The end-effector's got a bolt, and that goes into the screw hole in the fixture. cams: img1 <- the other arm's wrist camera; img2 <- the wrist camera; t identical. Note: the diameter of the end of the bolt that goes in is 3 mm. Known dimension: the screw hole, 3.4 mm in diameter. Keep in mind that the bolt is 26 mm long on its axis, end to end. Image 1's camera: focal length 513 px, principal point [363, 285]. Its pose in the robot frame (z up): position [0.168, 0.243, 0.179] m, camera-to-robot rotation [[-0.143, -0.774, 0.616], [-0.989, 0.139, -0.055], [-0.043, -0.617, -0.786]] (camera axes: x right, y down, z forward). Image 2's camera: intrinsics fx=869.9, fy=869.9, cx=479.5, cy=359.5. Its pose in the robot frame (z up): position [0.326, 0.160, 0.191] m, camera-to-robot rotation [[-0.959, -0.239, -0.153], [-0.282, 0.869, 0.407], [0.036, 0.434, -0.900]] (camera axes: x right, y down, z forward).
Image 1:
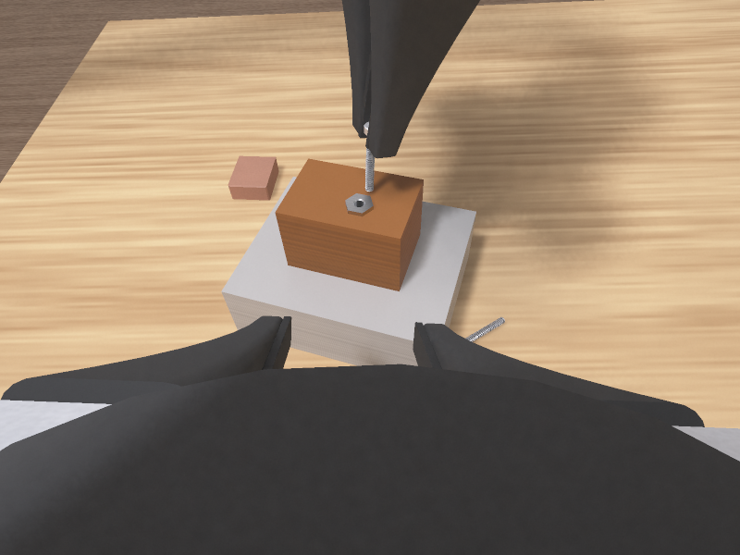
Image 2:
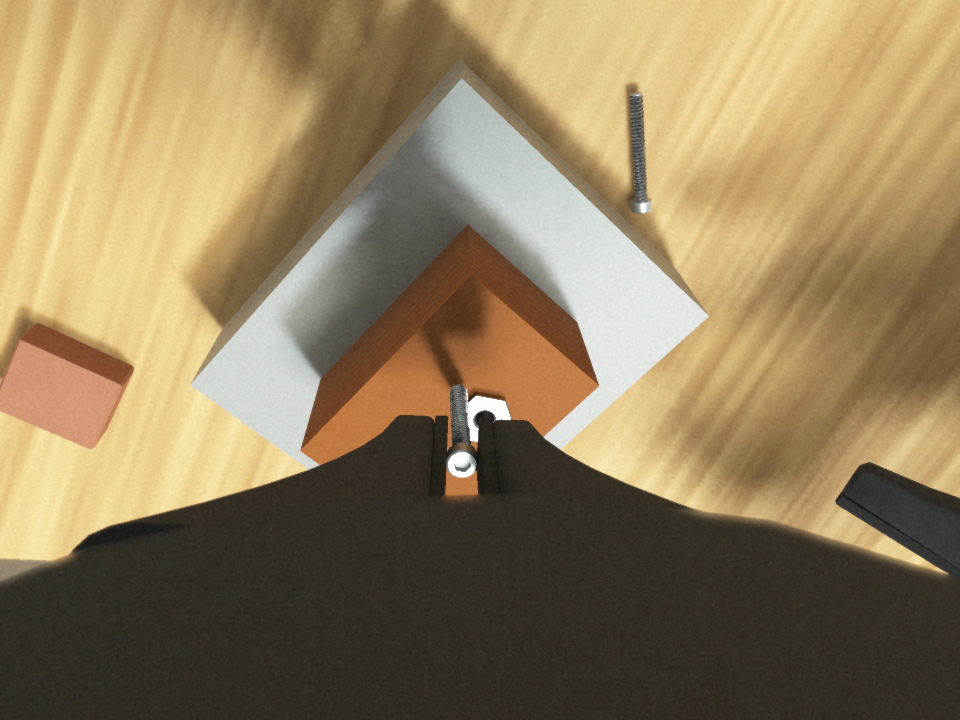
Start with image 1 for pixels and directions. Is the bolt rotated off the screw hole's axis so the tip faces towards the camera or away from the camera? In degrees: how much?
0.9 degrees towards
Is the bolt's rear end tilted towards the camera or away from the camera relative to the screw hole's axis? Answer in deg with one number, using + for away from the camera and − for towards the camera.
0.9
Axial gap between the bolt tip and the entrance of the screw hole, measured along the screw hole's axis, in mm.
0 mm
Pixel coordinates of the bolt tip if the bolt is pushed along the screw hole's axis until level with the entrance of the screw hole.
[369, 189]
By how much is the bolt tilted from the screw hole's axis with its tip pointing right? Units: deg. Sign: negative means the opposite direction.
-3.5
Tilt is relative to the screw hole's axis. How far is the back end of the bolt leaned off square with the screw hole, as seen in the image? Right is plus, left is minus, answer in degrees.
3.5°
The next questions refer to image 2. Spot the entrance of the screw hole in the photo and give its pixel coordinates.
[484, 420]
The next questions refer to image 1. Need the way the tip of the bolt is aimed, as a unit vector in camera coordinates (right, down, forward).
[-0.02, 0.63, 0.78]
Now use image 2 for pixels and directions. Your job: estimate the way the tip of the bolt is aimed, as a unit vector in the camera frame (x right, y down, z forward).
[-0.04, -0.38, 0.93]
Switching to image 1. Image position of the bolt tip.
[369, 189]
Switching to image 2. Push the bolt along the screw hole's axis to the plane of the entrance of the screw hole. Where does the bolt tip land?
[458, 390]
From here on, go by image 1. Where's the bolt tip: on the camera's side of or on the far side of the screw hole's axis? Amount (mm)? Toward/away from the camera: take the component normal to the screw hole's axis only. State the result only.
6 mm to the far side
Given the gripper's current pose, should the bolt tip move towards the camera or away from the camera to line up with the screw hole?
Towards
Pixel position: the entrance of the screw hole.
[359, 203]
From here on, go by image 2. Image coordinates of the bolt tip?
[458, 391]
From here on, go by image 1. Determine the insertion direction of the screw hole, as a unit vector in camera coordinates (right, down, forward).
[0.04, 0.62, 0.79]
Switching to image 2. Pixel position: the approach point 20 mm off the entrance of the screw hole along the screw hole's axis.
[490, 485]
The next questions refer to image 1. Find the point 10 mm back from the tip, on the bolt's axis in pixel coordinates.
[370, 166]
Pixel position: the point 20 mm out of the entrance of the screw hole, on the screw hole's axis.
[356, 155]
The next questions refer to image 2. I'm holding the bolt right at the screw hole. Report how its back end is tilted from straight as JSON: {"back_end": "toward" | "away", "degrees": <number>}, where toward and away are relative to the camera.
{"back_end": "toward", "degrees": 3.6}
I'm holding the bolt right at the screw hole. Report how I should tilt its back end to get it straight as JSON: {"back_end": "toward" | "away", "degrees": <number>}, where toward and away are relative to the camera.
{"back_end": "away", "degrees": 3.6}
